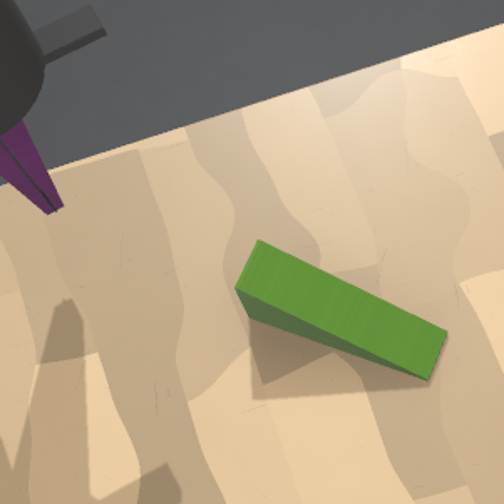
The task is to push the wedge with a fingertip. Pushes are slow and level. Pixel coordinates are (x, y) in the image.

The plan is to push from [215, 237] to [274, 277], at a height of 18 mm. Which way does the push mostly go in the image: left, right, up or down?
right

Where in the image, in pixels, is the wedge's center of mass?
[318, 306]

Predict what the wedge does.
It slides along with almost no turn.
